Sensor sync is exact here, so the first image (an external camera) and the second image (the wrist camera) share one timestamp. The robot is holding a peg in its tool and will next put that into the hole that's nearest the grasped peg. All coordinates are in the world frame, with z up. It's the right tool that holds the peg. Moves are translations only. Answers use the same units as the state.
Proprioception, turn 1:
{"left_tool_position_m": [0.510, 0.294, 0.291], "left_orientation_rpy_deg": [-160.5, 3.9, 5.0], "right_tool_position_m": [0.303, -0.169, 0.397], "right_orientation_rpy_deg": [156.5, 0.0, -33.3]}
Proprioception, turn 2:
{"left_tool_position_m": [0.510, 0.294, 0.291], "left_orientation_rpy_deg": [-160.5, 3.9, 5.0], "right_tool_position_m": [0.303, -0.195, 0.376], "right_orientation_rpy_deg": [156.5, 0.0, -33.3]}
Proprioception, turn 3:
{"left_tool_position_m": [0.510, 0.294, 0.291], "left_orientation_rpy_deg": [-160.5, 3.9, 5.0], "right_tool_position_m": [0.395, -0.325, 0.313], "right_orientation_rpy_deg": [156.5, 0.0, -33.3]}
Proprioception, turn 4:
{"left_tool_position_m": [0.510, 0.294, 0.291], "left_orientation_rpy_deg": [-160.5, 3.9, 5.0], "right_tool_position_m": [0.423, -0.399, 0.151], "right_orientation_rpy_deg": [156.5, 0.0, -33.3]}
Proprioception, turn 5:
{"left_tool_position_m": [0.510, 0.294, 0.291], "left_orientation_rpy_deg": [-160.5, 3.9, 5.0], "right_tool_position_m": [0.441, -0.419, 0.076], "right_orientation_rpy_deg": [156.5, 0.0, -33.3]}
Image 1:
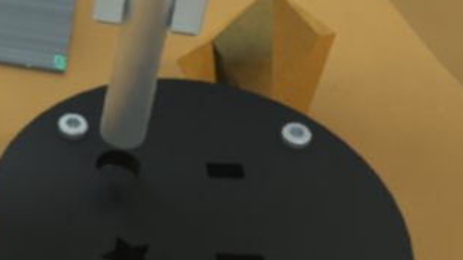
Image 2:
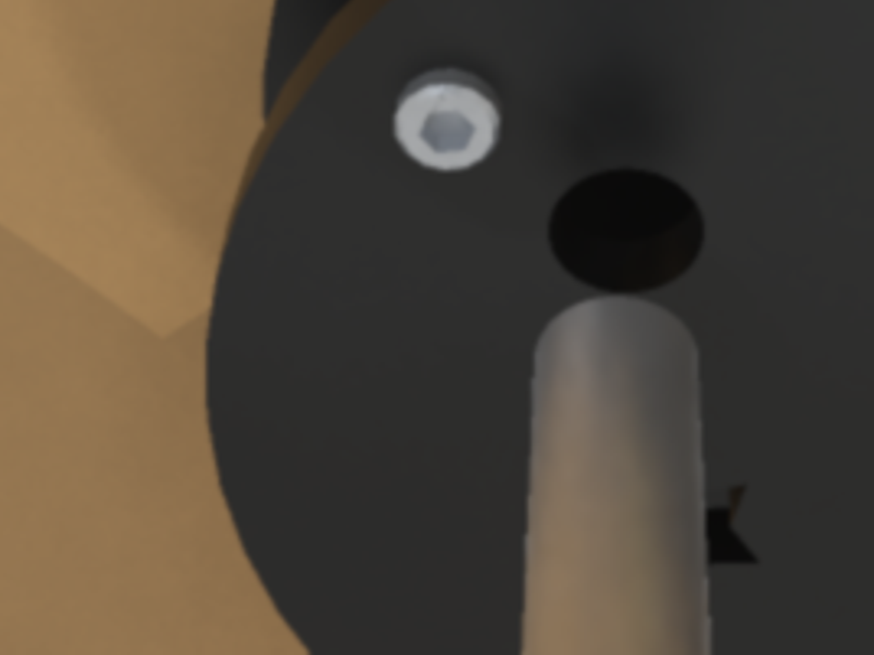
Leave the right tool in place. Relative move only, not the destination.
[0.000, 0.000, 0.000]

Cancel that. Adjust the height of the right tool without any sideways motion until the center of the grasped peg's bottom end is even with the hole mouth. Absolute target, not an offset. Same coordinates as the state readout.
[0.441, -0.419, 0.066]
